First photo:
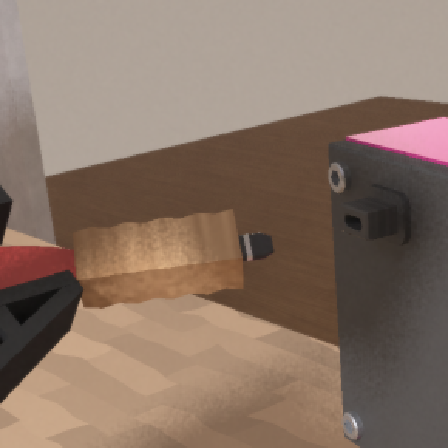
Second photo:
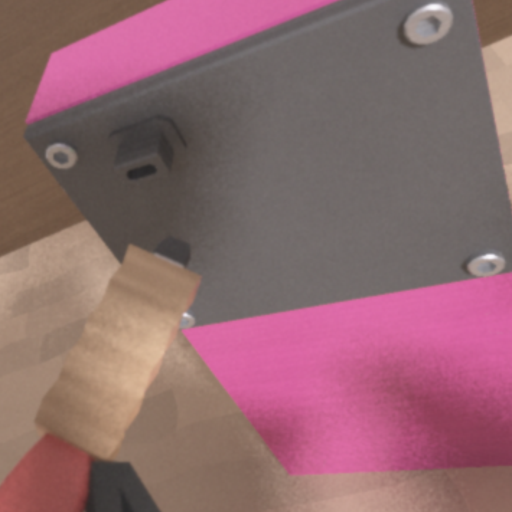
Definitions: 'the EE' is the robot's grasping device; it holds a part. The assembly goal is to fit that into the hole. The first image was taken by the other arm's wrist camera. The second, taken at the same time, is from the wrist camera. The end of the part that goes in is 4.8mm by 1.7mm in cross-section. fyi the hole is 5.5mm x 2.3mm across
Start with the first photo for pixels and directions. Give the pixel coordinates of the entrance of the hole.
[352, 222]
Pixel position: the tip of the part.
[272, 244]
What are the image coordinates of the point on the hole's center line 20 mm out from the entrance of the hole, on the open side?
[252, 246]
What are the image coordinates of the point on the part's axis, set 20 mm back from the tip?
[146, 261]
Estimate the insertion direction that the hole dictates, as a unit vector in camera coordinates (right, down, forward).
[0.88, -0.25, 0.40]
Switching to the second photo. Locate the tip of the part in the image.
[179, 241]
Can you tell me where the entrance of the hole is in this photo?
[141, 172]
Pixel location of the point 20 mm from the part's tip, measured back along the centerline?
[112, 368]
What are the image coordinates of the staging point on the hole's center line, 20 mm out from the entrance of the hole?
[124, 262]
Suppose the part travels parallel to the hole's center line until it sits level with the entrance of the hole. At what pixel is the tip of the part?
[191, 140]
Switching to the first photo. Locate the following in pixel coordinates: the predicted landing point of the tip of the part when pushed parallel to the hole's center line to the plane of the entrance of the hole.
[386, 216]
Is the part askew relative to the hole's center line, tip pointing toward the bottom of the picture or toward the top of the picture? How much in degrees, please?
6° down
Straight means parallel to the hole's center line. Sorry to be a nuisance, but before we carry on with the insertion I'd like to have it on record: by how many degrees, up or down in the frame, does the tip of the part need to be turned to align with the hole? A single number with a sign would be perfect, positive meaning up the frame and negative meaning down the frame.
+6°
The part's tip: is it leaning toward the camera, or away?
toward
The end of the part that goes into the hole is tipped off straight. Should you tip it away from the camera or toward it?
away
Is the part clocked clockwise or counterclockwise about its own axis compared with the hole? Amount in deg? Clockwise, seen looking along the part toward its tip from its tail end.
35° clockwise
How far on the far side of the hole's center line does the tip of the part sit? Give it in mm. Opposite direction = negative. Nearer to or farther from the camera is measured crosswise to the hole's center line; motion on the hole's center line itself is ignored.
-10.7
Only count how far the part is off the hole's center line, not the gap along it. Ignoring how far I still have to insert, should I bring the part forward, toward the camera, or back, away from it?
I should bring it back.
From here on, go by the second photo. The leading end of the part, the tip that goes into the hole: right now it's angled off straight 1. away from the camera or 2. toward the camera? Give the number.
2
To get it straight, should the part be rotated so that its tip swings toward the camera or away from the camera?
Away from the camera
